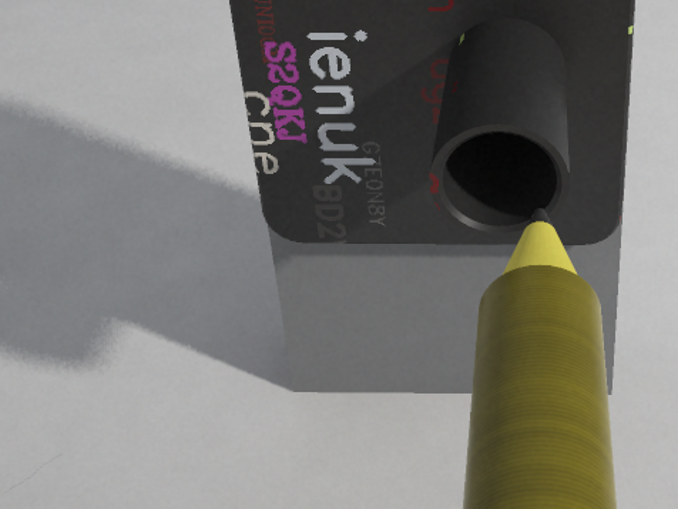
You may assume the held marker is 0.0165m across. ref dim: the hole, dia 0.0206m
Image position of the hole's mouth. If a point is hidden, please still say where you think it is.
(499, 183)
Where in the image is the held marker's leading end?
(539, 212)
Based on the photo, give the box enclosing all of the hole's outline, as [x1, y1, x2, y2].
[442, 135, 556, 228]
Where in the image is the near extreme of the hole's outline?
(500, 135)
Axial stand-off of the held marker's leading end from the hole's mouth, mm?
21.7 mm
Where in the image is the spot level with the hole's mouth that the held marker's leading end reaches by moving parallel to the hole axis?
(540, 134)
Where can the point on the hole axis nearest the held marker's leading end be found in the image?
(494, 264)
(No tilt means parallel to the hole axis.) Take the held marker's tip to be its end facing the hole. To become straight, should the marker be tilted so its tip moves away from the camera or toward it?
It should be tilted so its tip moves toward the camera.
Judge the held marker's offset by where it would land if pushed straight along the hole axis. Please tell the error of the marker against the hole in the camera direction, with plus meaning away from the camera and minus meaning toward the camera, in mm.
-10.7 mm
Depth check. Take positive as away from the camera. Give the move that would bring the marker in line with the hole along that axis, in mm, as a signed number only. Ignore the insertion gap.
+10.7
